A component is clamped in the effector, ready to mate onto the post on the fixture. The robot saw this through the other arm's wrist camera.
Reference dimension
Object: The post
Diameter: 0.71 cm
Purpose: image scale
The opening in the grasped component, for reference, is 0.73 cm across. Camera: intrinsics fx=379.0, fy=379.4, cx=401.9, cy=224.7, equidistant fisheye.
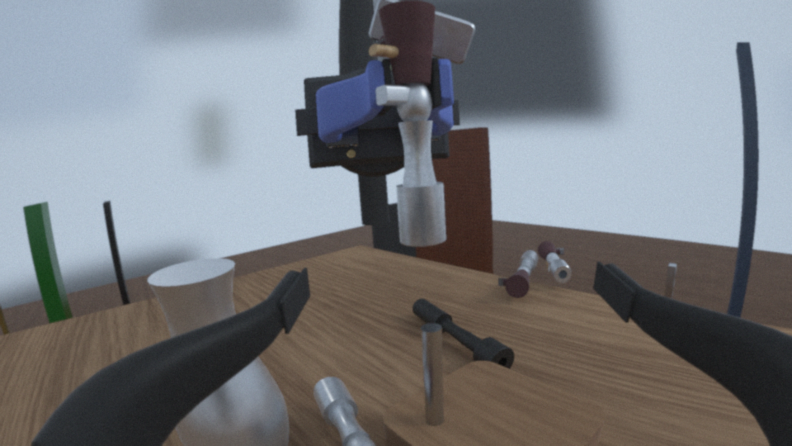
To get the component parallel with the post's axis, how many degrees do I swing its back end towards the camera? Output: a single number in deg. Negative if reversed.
-1

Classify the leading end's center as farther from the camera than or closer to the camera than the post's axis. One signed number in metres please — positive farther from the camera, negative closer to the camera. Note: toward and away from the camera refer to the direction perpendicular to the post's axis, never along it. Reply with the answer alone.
+0.0047

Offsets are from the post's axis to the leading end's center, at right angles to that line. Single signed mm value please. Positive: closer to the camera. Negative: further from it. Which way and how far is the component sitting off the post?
-4.7

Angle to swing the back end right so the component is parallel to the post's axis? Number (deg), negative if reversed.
0

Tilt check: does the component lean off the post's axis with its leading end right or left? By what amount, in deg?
0°

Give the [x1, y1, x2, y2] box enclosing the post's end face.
[420, 323, 441, 332]

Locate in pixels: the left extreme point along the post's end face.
[420, 328]

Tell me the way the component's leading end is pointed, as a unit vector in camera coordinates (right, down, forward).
[0.07, 0.98, 0.20]

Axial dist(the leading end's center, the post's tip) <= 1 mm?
no

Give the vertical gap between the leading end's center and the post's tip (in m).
0.0290

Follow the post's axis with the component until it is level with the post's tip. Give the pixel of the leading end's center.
[427, 321]

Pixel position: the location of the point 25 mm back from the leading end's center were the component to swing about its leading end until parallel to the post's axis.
[418, 163]

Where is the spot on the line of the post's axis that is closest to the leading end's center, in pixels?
[426, 244]
